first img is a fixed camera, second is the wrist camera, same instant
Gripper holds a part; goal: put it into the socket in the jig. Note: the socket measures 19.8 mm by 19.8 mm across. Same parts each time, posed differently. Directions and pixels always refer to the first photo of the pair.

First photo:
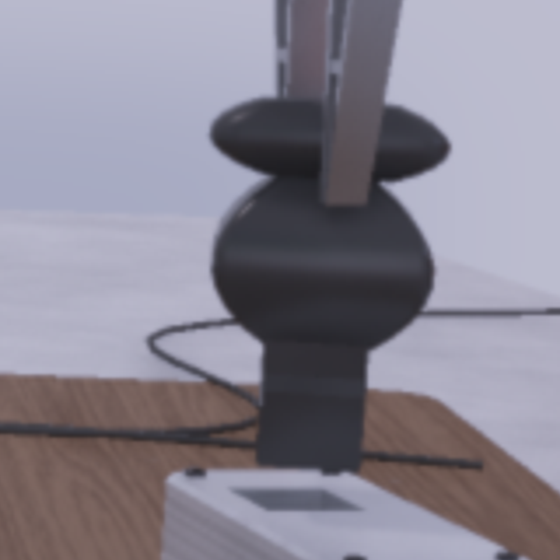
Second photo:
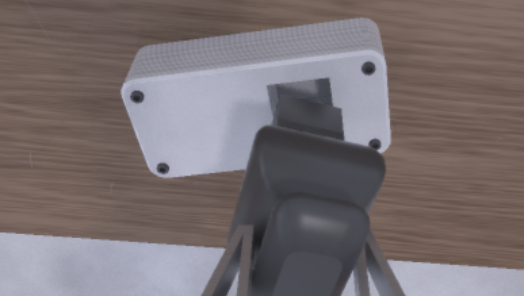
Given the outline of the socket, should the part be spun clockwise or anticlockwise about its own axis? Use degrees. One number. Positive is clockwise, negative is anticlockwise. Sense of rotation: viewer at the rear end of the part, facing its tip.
-23
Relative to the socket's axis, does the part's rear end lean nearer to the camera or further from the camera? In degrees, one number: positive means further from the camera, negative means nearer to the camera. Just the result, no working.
0
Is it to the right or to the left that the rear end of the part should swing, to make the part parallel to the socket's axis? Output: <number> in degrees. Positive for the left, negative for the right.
0
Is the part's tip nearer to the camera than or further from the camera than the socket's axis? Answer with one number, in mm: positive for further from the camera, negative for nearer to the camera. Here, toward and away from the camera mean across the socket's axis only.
1

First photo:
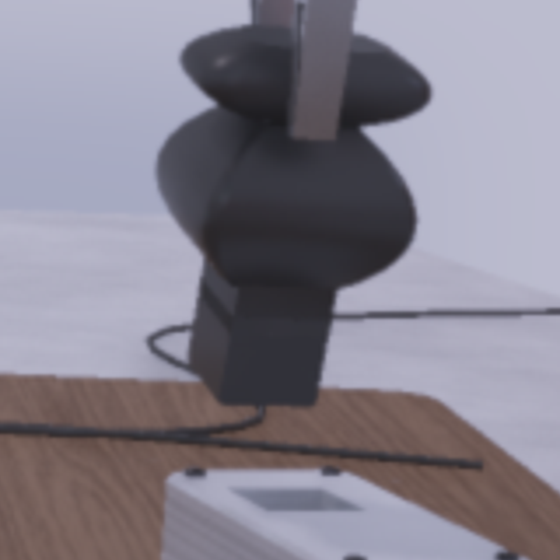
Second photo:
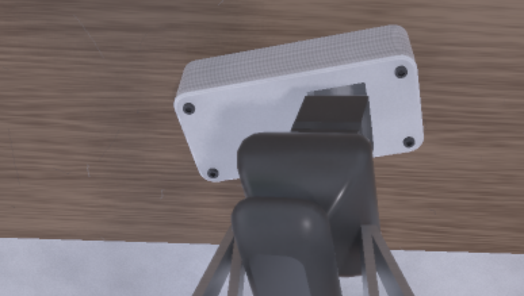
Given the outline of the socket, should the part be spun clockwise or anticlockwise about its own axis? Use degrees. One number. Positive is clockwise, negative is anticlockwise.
-3
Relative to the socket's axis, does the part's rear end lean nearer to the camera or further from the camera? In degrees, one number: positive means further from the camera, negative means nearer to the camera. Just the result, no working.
-13
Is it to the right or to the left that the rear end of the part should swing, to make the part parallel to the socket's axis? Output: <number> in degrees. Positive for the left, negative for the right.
6
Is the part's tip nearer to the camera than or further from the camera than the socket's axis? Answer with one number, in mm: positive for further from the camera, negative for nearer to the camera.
-4

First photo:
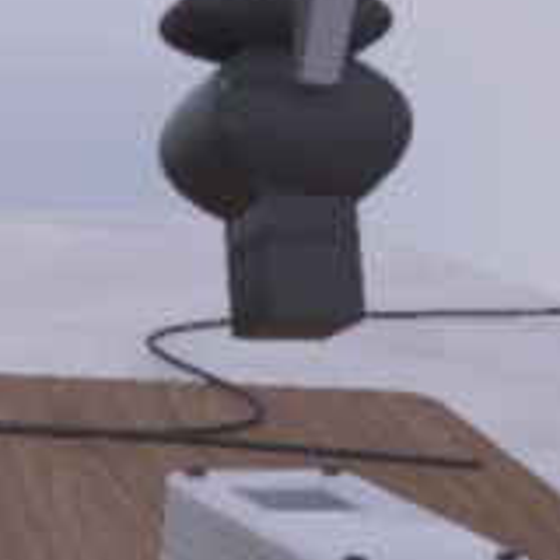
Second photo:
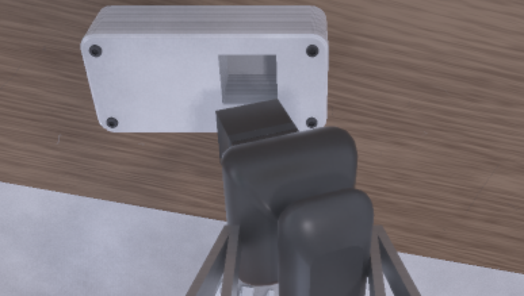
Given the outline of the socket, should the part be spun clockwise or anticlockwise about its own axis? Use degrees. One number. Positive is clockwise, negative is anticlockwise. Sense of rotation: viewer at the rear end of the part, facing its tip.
-1
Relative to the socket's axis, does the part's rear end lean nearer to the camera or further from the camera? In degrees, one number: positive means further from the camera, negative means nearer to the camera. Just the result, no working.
20
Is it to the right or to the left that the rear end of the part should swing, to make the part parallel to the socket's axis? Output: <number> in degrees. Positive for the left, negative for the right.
-8
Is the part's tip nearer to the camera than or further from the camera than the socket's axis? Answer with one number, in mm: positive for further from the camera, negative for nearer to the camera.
1

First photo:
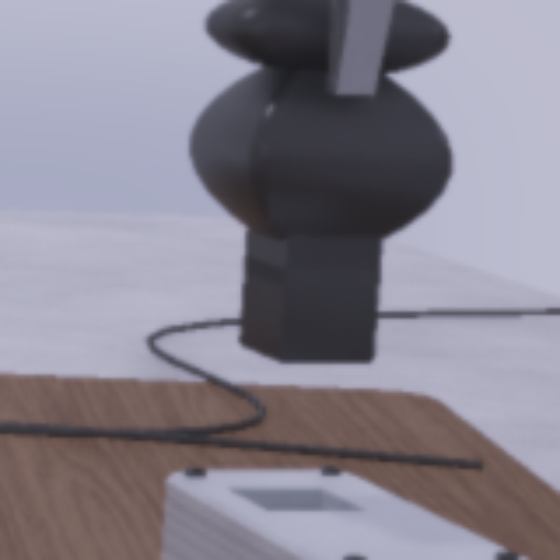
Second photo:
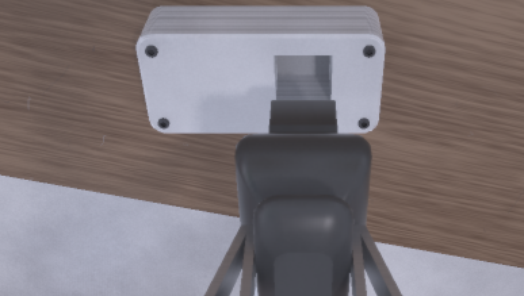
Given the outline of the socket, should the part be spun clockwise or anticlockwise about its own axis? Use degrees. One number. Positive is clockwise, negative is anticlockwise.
0
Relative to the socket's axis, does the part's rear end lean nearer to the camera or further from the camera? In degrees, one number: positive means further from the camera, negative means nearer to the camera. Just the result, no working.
0
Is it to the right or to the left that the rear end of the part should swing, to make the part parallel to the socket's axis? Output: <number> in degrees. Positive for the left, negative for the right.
0
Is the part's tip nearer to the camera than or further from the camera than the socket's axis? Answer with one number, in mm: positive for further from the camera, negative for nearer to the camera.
0

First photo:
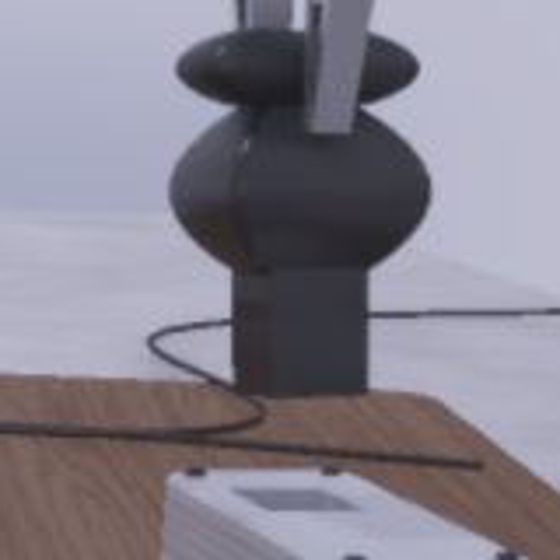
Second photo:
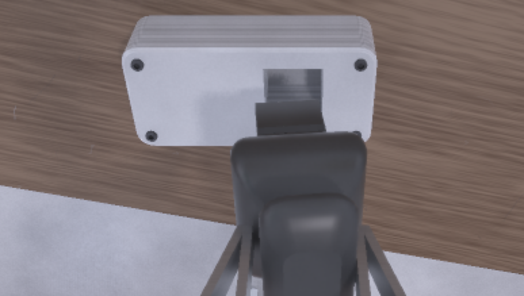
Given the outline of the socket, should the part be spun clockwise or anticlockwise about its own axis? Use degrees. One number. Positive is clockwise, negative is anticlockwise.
0
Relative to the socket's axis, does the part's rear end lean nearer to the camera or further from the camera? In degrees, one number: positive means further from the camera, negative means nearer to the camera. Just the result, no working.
5
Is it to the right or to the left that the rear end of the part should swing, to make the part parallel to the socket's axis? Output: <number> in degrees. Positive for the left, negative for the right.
-4
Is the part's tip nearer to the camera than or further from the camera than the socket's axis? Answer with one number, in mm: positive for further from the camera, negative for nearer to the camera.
-2

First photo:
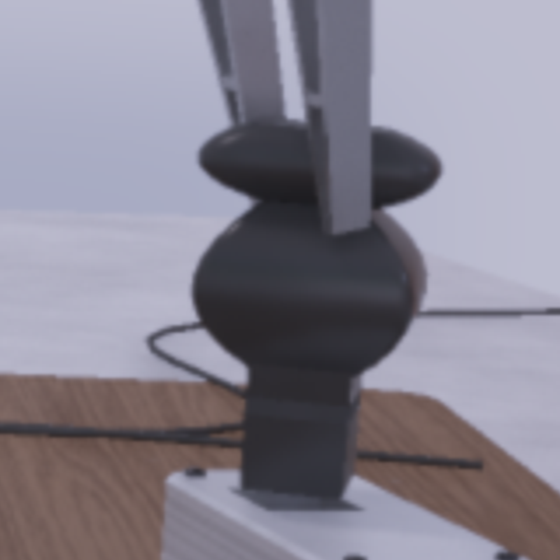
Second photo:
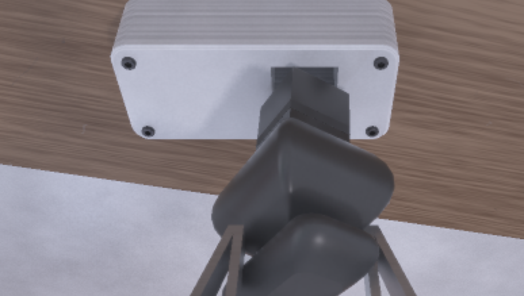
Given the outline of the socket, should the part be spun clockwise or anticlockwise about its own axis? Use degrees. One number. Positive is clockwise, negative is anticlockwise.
-32
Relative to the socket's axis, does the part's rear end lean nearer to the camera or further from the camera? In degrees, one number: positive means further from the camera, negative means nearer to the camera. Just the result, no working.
-2
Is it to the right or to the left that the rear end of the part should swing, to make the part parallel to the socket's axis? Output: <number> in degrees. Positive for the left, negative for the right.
0
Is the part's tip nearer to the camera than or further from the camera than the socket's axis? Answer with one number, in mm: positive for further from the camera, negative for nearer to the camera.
0
